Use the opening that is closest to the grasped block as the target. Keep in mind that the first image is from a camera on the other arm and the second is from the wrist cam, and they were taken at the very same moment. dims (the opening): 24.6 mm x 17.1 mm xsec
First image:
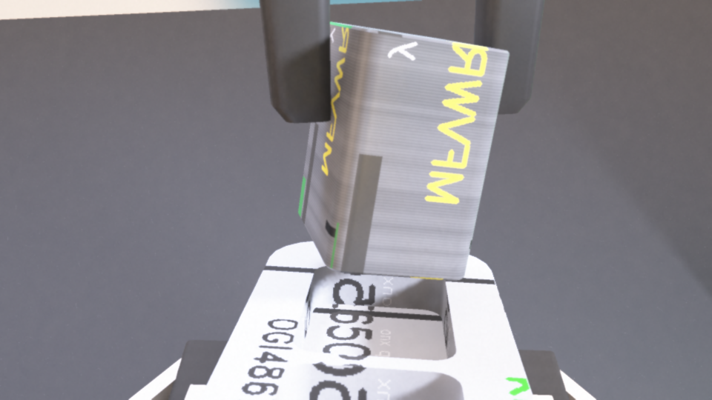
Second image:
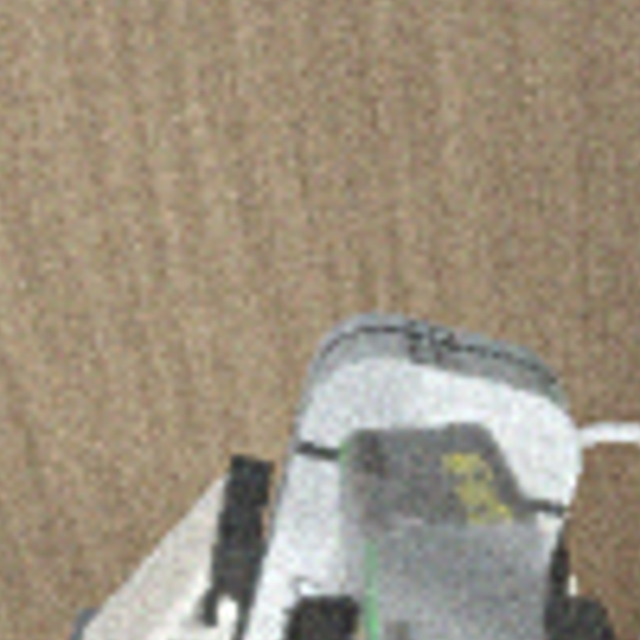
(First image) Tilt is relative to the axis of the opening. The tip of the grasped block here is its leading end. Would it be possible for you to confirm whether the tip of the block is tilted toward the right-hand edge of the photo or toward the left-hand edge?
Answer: It is tilted toward the left-hand edge.
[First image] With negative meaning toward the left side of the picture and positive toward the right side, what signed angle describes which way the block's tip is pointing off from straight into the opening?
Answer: -6°
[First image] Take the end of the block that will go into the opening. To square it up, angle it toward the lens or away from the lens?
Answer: Away from the lens
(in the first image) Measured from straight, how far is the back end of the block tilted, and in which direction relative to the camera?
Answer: 2°, away from the camera
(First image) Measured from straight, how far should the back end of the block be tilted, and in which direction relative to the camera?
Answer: 2°, toward the camera
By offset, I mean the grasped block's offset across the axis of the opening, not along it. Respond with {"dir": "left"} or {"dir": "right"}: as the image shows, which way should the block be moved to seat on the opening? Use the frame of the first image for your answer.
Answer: {"dir": "right"}
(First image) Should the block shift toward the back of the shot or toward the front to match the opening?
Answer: Toward the front
